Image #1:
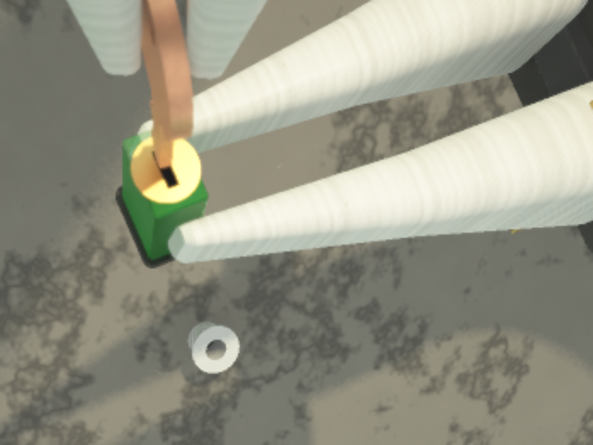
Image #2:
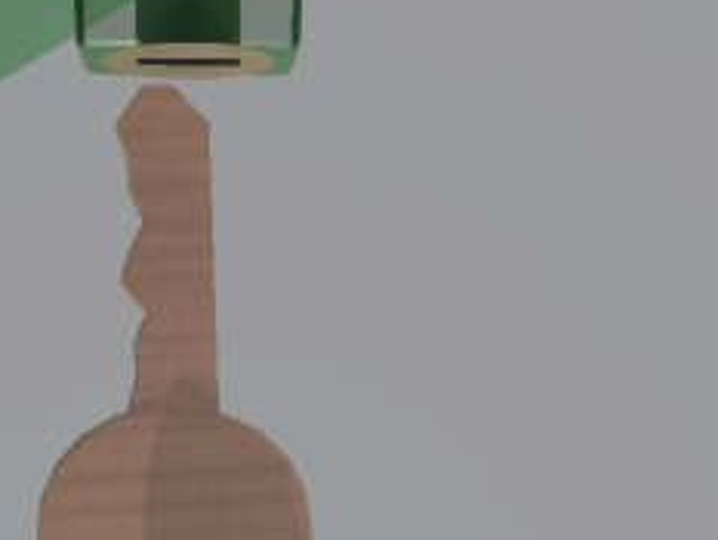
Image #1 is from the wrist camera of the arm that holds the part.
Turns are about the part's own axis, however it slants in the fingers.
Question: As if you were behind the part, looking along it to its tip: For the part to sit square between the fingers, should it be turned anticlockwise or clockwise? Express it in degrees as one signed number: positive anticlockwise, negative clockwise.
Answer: -15
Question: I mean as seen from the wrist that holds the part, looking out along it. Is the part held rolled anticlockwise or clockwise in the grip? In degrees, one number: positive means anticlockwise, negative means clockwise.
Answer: 15
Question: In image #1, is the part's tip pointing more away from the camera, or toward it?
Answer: Away
